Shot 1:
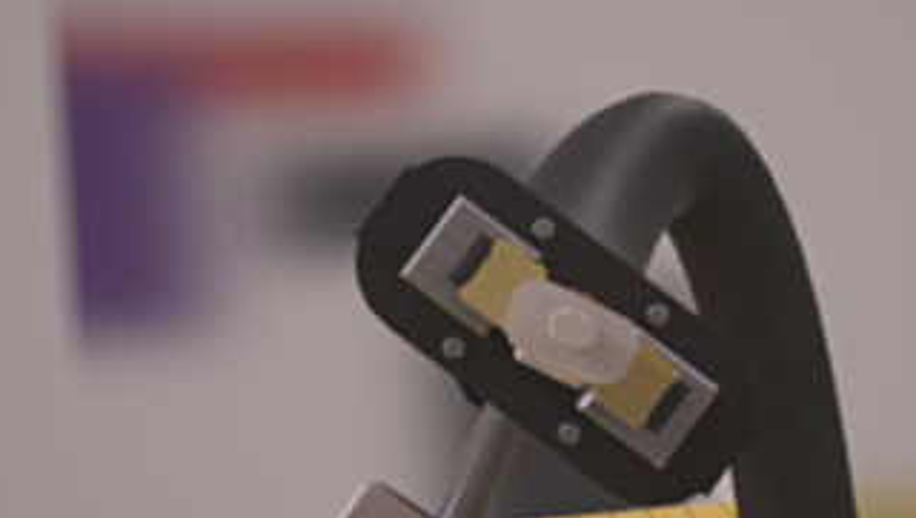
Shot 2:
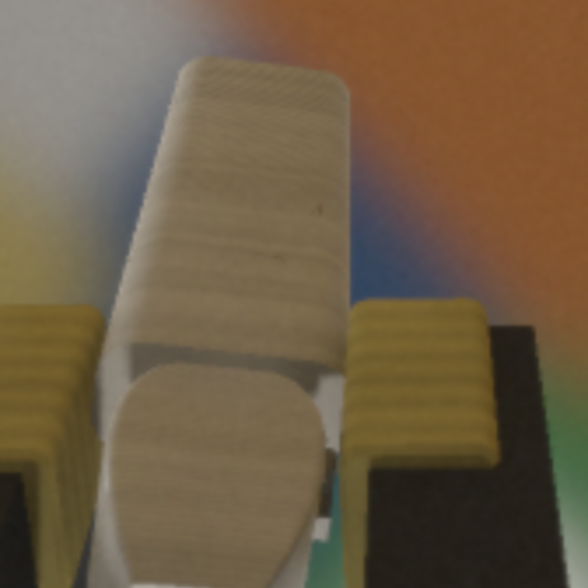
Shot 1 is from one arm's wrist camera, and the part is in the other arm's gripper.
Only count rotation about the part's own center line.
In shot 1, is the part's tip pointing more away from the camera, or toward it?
toward
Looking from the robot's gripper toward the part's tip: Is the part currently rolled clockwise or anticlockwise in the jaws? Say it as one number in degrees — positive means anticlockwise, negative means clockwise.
-11
